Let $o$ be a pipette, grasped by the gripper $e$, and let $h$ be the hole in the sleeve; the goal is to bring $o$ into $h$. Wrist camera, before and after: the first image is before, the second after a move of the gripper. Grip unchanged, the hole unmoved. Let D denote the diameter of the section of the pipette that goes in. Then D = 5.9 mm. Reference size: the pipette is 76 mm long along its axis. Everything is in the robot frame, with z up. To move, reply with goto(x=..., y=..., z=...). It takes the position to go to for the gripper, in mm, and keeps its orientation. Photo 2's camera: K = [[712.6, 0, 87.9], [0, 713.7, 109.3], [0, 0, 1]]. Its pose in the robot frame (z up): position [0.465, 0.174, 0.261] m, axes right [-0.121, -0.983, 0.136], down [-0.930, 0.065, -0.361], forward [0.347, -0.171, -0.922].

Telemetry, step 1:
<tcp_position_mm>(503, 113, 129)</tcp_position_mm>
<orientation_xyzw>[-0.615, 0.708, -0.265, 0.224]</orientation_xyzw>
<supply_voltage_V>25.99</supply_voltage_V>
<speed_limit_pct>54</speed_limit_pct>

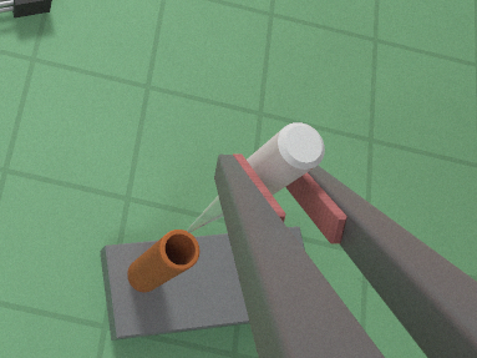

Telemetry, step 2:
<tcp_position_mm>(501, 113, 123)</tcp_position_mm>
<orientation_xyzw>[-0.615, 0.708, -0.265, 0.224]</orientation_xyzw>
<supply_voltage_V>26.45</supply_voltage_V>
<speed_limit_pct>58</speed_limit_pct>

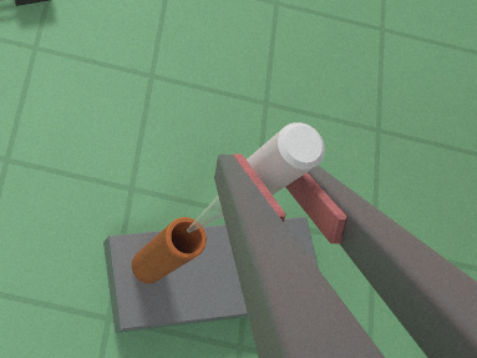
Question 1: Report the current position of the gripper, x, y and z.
(501, 113, 123)
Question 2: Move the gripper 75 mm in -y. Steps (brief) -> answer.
Now at (501, 113, 123)
Move by (0, -75, 0)
x: 501 + 0 = 501
y: 113 - 75 = 38
z: 123 + 0 = 123
Final answer: goto(x=501, y=38, z=123)
